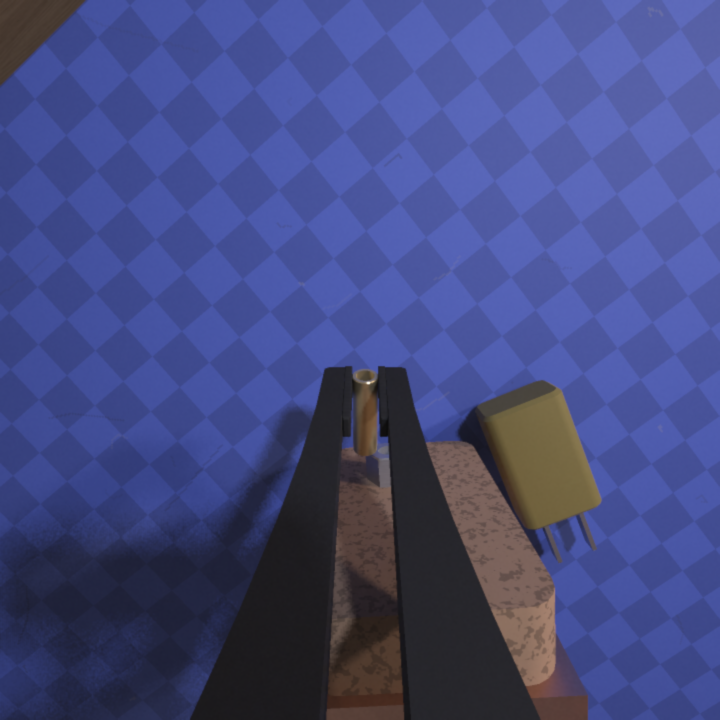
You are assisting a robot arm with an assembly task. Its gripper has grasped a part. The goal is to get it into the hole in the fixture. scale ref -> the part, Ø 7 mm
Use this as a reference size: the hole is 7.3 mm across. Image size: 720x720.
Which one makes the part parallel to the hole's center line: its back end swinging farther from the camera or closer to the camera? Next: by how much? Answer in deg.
22° farther
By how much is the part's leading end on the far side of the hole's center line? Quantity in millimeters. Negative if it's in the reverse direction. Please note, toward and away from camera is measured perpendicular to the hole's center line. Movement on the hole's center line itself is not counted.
-1
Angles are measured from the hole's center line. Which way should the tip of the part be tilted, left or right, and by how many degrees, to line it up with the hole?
Right, 4 degrees
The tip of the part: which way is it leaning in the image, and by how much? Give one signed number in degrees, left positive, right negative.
4°
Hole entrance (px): (390, 449)
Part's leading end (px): (365, 447)
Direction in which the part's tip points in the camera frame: [0.00, 0.86, 0.52]
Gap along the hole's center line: 1 mm
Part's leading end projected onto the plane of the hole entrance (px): (365, 452)
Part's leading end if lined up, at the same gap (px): (390, 445)
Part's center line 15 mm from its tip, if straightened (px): (361, 398)
